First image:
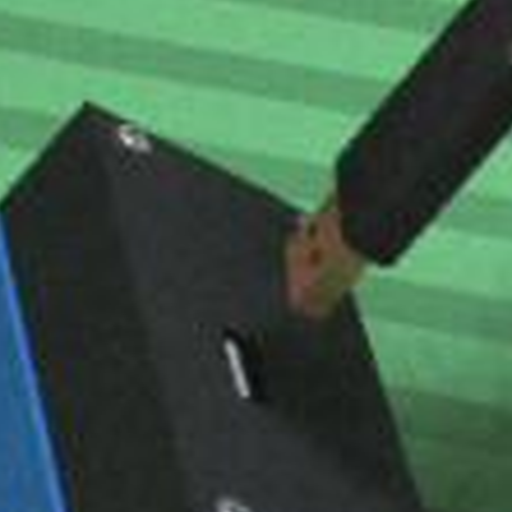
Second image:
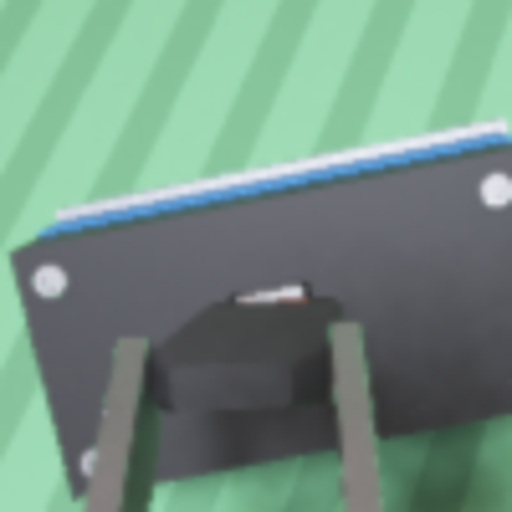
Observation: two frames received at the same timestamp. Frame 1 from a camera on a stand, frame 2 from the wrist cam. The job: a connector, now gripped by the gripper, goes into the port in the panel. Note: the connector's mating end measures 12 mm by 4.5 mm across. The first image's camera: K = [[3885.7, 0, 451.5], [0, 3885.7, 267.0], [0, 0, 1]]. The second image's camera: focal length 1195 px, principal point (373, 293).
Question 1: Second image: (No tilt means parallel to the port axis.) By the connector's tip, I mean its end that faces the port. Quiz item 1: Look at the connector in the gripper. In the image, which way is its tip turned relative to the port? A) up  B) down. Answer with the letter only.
B
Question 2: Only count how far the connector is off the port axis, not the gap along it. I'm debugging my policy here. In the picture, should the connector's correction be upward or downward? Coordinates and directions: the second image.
Downward
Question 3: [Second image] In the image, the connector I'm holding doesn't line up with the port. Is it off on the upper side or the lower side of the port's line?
upper
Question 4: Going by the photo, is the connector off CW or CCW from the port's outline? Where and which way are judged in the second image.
It's off 8° CW.
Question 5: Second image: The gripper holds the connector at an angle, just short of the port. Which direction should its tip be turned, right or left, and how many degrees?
Left, 2 degrees
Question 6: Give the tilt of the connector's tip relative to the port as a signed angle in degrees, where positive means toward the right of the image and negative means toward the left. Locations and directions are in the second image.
+2°
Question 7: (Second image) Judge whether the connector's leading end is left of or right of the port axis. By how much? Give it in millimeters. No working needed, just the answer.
2.6 mm right
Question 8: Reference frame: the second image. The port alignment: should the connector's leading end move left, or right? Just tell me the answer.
Left
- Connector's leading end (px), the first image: (302, 284)
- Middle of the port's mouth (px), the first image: (247, 367)
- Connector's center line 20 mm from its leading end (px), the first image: (400, 168)
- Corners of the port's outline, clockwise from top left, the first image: (220, 325), (253, 340), (273, 410), (240, 395)
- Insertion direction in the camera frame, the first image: [-0.63, 0.67, 0.39]
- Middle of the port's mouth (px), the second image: (271, 303)
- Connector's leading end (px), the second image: (283, 313)
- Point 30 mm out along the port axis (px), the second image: (254, 348)
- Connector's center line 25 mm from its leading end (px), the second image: (262, 342)
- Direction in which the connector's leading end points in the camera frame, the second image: [0.03, -0.12, 0.99]
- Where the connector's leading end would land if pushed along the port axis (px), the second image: (288, 297)
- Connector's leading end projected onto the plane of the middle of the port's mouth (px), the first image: (240, 351)
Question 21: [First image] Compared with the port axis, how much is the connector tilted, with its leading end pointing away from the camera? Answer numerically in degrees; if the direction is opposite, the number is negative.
3
